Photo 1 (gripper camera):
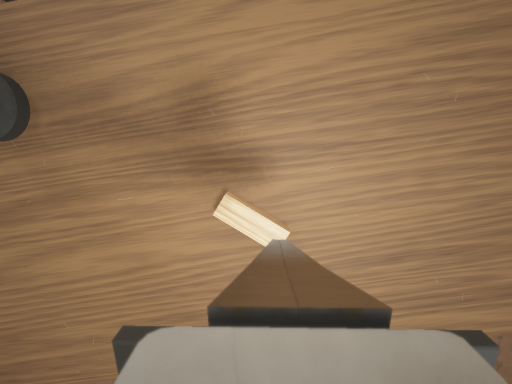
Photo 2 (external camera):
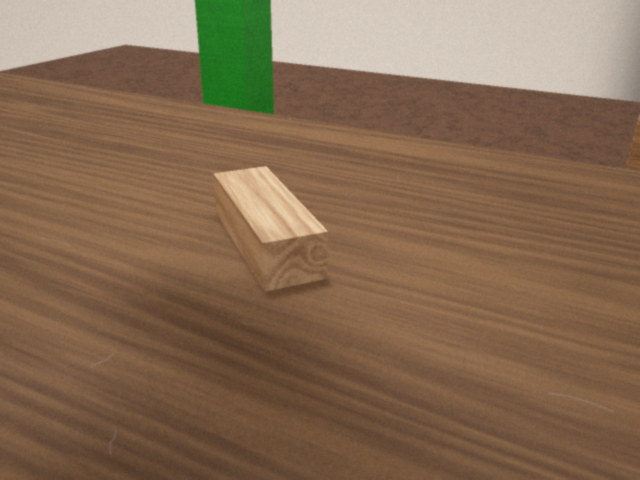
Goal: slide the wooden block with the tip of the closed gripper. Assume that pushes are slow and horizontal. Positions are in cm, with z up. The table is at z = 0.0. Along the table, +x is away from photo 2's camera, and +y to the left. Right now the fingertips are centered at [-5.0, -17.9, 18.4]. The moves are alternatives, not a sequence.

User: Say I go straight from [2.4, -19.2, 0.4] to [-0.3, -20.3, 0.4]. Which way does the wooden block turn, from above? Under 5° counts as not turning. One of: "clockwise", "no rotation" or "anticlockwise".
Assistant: no rotation

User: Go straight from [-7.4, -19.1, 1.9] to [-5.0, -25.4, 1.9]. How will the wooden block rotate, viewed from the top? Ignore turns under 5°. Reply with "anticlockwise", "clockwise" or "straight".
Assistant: anticlockwise

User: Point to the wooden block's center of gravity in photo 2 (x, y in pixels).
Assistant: [265, 221]

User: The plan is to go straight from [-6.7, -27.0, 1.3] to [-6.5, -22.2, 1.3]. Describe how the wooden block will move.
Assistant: It slides, and turns clockwise by about 30° (seen from above).

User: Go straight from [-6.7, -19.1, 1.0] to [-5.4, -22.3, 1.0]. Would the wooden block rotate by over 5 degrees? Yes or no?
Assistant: Yes

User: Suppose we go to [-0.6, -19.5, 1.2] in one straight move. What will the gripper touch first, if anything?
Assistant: The wooden block

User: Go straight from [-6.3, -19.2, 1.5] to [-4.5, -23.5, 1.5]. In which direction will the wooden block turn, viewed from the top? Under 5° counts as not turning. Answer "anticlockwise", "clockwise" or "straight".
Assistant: anticlockwise

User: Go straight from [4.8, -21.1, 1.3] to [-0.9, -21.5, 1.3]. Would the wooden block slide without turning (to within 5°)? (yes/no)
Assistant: yes

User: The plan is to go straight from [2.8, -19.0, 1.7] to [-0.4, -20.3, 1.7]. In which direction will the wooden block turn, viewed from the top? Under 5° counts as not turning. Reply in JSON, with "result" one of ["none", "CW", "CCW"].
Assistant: {"result": "none"}

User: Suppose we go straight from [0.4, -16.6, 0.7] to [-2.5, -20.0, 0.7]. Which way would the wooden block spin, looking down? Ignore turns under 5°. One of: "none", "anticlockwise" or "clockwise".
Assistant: clockwise
